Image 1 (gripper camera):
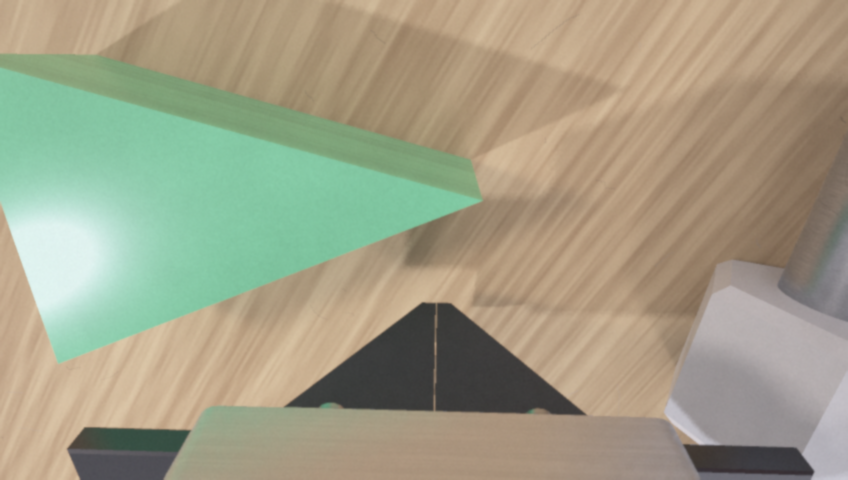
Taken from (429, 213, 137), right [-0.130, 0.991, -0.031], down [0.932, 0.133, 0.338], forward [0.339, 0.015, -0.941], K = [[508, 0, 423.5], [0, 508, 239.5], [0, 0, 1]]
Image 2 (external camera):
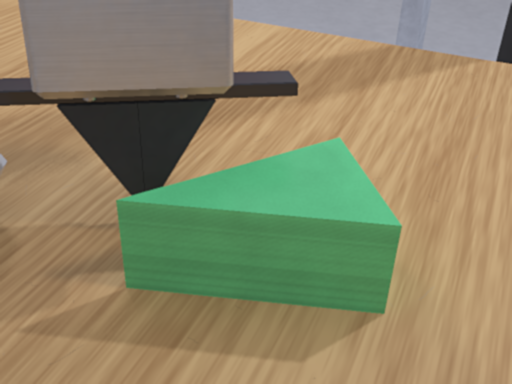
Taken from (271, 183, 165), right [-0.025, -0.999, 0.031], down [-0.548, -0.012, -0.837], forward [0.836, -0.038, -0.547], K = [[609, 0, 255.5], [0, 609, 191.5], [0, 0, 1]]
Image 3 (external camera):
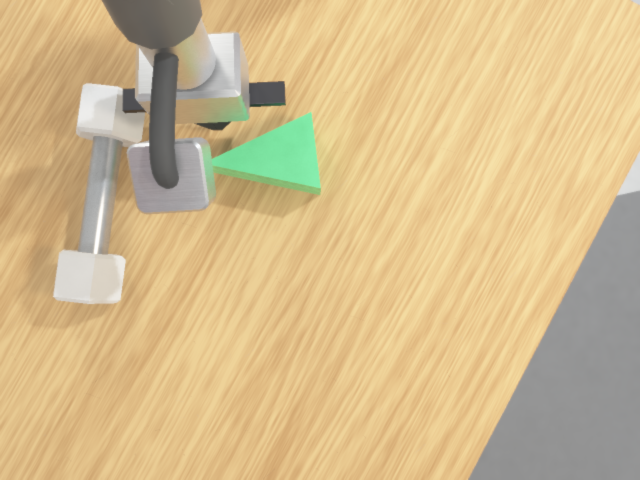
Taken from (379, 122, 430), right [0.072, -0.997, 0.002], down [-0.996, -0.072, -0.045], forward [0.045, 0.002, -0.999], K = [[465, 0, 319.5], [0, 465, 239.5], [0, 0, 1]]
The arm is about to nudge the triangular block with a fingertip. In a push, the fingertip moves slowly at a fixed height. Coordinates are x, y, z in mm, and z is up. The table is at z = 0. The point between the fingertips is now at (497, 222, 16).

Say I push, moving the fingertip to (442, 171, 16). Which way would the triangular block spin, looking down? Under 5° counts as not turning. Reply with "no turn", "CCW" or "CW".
CCW

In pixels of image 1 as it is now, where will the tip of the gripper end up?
(250, 93)

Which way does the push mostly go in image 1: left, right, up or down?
up

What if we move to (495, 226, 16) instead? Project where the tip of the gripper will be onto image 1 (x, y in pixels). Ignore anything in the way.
(451, 322)
